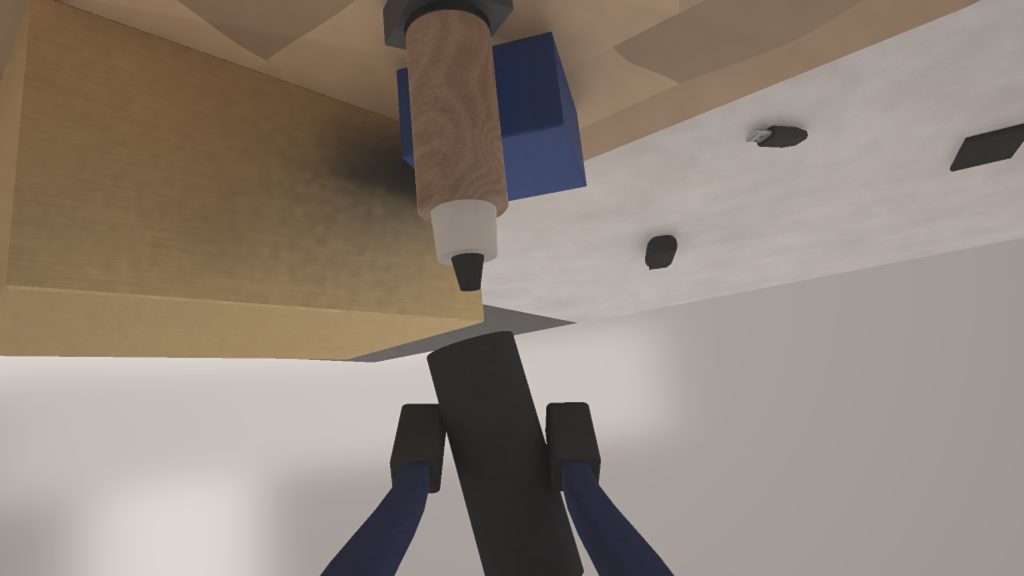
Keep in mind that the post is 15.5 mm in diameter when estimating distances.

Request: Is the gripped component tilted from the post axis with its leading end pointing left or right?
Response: Left
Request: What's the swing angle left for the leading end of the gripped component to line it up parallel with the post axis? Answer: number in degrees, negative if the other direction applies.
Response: -11
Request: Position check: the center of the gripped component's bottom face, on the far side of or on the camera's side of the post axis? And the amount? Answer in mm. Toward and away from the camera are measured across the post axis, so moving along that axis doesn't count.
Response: 2 mm to the far side
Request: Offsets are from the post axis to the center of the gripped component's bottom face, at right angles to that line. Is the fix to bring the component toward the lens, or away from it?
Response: Toward the lens, 2 mm.
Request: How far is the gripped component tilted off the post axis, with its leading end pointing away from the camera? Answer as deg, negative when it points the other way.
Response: -1
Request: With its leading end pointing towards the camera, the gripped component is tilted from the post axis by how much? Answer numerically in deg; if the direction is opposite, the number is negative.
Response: 1
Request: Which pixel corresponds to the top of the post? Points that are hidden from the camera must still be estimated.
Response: (470,289)
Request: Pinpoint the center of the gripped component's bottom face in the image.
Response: (469,344)
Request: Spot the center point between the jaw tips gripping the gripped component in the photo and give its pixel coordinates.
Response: (495,418)
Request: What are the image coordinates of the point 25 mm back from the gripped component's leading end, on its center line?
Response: (500,453)
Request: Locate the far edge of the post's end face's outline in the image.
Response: (470,291)
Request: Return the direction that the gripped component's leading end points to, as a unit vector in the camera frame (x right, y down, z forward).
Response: [-0.29, -0.94, 0.20]
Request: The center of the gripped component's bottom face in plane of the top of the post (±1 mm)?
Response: No
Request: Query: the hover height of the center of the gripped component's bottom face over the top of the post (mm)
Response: 12
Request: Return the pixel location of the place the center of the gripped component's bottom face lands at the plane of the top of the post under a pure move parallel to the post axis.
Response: (465,291)
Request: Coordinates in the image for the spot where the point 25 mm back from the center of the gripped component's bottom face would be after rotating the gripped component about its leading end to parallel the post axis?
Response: (479,457)
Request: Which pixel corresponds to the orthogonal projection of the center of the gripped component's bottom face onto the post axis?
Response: (475,342)
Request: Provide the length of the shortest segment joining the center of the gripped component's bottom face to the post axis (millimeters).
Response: 2
